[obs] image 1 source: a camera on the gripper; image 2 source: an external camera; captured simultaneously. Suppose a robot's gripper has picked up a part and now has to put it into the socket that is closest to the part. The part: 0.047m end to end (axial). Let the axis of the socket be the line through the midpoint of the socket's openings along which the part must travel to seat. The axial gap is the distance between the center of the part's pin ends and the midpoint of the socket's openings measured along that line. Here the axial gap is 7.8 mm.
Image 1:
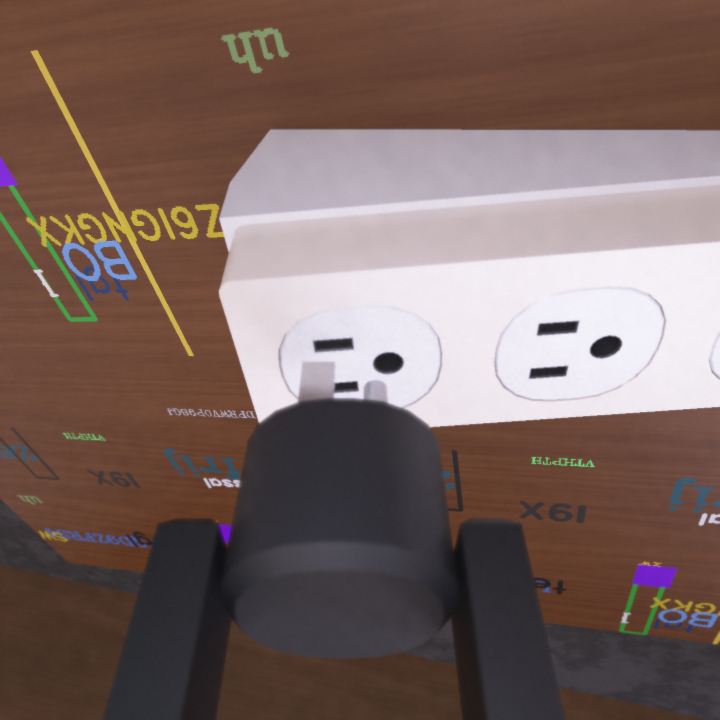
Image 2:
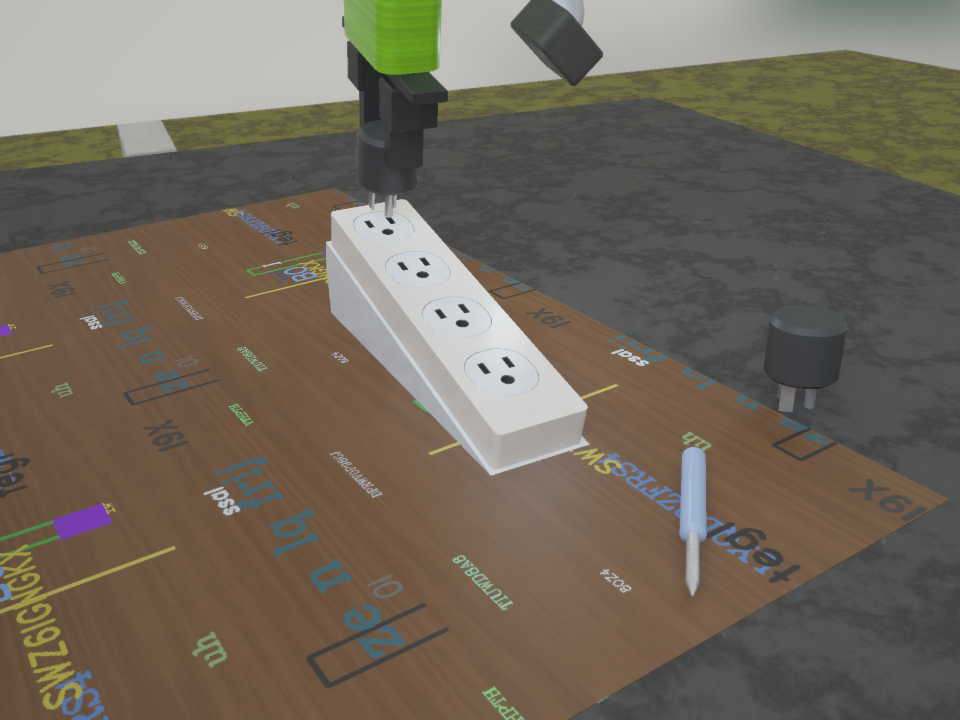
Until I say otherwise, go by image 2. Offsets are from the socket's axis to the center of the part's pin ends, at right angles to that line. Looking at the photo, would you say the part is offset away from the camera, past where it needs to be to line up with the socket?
Yes
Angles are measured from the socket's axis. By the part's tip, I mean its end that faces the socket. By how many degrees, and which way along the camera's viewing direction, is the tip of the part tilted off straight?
2.1° toward the camera
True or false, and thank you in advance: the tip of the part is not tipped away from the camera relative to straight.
True
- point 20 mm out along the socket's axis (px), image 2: (384, 194)
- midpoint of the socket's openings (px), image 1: (360, 365)
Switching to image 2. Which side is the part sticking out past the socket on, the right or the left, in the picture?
right
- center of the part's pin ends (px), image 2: (385, 210)
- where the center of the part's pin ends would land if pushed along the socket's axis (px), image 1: (345, 359)
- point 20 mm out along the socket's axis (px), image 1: (363, 439)
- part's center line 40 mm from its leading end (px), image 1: (340, 574)
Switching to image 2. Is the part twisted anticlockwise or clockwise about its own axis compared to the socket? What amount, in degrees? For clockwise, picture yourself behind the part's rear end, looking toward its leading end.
clockwise, 4.5°
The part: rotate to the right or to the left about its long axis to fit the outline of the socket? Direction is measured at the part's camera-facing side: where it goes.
right
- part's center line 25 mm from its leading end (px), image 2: (387, 169)
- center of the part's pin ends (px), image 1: (346, 386)
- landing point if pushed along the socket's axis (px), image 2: (384, 223)
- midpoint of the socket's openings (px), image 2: (383, 226)
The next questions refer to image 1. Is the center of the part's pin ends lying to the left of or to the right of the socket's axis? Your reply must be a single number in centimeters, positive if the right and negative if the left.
-0.32
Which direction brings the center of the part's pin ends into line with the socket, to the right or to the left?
right
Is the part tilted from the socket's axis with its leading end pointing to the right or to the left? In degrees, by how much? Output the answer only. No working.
right, 1.5°
